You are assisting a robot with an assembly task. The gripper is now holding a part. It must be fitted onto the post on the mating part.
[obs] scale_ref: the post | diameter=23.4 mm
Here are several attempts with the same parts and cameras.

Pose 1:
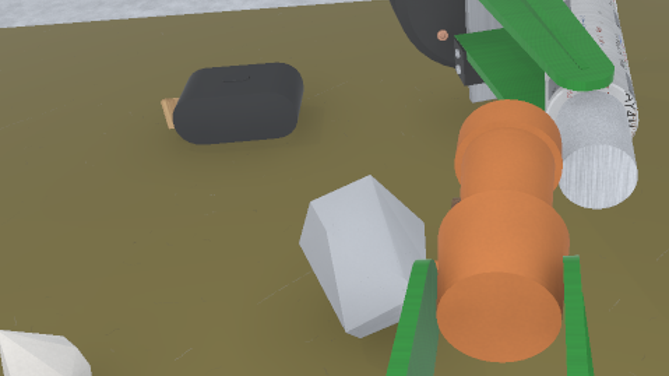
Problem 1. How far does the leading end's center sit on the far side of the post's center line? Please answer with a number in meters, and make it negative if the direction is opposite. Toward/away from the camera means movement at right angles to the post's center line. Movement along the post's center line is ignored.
-0.0127

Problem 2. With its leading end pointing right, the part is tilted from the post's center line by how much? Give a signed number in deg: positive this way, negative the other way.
0

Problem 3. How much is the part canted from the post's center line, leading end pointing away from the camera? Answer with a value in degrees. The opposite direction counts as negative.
0

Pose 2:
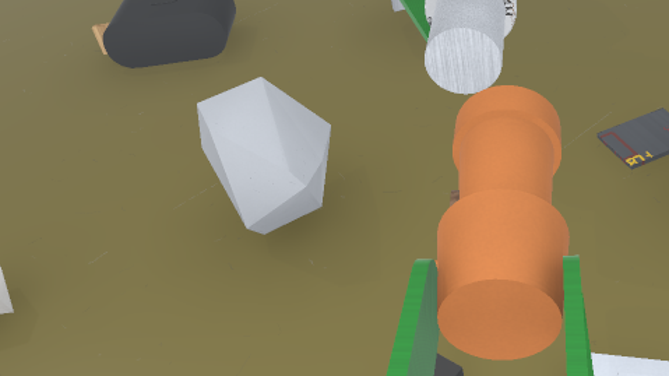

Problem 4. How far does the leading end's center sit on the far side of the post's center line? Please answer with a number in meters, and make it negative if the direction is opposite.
0.0073

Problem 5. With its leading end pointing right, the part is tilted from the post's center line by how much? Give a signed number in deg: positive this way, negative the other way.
0

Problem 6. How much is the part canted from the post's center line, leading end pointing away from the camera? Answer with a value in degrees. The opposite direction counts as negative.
0

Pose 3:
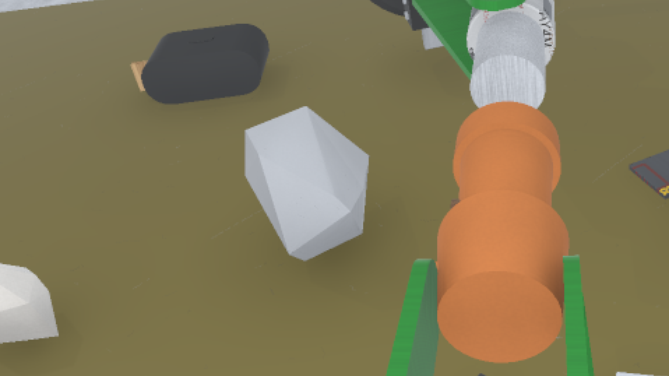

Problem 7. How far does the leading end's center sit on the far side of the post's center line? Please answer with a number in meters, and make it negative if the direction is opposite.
0.0055

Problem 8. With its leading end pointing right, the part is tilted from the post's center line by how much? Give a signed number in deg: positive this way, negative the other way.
0

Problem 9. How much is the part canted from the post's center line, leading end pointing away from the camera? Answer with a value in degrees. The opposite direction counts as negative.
2

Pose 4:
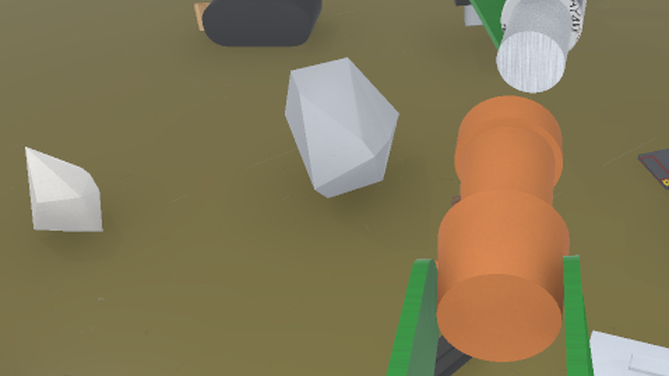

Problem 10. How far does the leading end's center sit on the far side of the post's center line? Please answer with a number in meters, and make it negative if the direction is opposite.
0.0000

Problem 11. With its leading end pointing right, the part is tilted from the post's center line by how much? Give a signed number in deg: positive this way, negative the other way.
-6

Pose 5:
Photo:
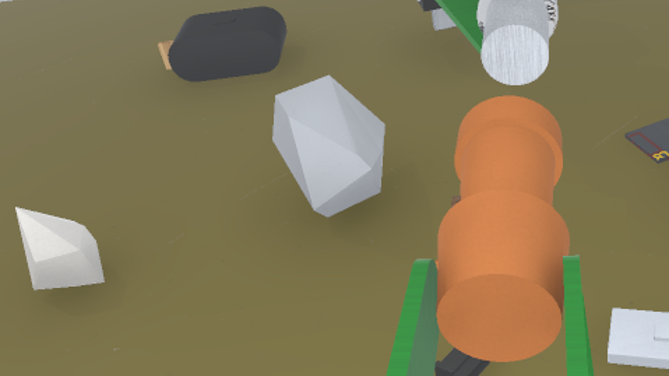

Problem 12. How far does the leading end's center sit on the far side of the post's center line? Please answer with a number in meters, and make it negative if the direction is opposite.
0.0000

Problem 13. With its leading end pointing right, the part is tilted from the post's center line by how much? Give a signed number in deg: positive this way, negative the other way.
0

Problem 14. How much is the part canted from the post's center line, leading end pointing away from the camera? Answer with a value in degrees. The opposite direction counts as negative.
0

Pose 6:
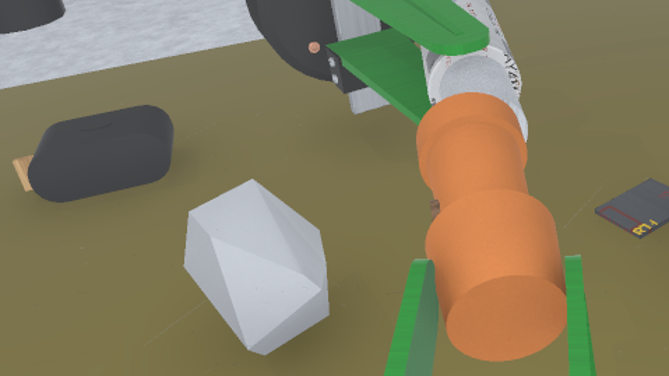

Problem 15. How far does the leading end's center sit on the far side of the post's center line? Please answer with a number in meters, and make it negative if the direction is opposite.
-0.0020

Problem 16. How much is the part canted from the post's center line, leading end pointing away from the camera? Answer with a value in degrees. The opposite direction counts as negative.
-7

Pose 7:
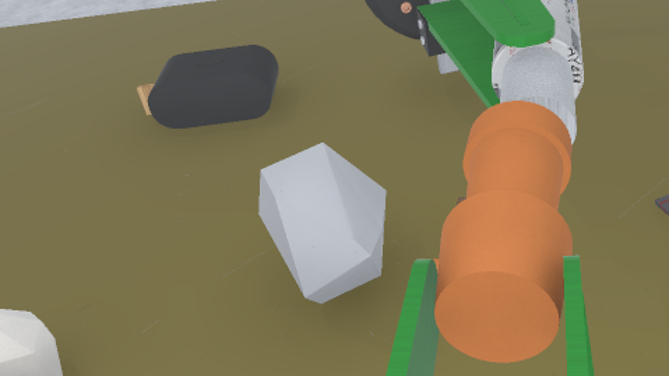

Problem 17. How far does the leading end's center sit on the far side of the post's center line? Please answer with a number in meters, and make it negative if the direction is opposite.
0.0002

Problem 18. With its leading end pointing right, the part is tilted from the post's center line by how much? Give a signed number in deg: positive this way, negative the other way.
3

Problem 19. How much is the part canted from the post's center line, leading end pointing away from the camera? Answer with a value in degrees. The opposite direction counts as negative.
2

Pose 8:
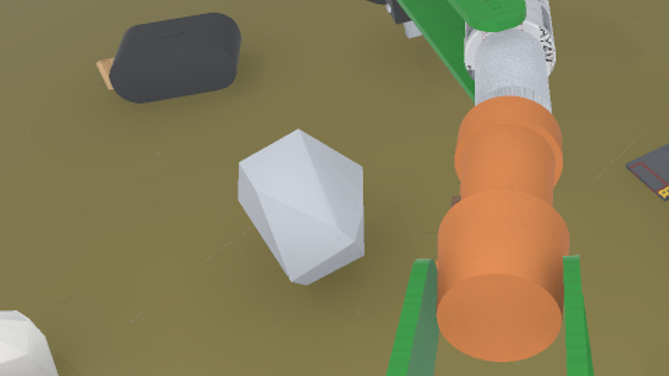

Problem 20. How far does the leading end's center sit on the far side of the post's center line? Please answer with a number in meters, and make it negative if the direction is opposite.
-0.0019

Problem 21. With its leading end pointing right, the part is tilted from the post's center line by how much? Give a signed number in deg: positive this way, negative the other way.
3

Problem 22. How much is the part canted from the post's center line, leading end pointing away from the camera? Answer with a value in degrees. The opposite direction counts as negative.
6
